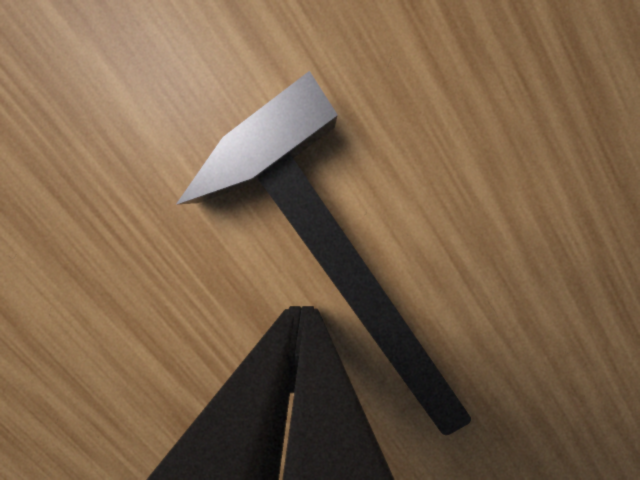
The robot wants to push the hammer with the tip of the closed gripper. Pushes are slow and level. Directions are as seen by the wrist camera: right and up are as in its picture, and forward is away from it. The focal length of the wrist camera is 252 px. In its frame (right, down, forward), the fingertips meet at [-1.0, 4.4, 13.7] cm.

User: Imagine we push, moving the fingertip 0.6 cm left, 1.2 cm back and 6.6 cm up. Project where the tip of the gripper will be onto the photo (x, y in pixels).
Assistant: [287, 194]

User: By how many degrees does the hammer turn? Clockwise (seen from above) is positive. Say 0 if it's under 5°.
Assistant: -28
